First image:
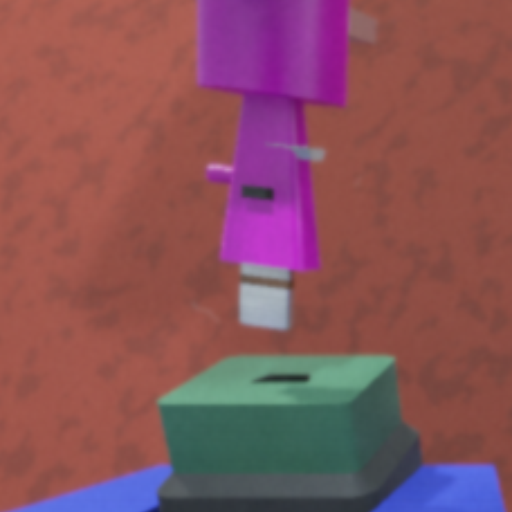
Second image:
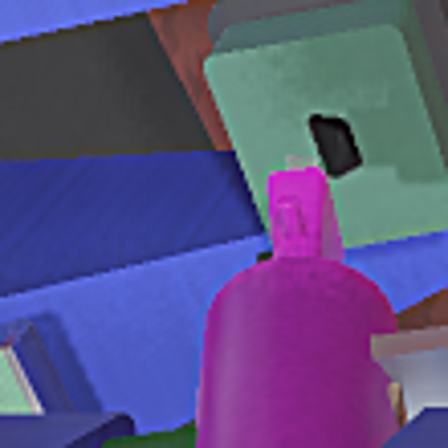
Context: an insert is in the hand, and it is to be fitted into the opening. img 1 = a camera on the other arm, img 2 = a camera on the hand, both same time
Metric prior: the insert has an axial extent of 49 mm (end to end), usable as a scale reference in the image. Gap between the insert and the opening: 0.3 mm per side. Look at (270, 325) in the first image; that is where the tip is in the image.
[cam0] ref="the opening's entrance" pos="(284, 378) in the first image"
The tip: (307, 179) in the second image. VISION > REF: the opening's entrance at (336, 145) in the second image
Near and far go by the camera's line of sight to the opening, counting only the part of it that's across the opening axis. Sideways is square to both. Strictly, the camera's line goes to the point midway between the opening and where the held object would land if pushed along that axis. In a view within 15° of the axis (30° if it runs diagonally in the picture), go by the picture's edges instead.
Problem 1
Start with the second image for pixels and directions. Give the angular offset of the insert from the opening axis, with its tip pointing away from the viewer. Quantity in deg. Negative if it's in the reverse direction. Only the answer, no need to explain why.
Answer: -1

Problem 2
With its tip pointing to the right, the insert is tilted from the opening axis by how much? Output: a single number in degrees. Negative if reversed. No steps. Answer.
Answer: -10

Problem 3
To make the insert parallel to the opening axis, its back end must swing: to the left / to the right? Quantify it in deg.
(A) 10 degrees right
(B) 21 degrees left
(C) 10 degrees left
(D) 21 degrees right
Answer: C

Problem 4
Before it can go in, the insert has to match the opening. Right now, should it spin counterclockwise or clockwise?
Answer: counterclockwise

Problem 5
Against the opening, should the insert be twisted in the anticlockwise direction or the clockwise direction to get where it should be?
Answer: anticlockwise

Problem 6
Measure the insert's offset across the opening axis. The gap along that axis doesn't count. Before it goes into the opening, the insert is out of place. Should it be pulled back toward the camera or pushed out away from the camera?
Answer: Pulled back

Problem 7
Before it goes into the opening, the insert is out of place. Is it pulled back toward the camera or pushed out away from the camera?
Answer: Pushed out
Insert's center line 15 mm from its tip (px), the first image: (273, 146)
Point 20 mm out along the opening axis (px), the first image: (246, 146)
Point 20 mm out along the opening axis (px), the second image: (280, 275)
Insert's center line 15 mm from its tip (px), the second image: (304, 297)
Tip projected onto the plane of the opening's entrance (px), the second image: (320, 148)
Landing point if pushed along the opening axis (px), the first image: (279, 382)
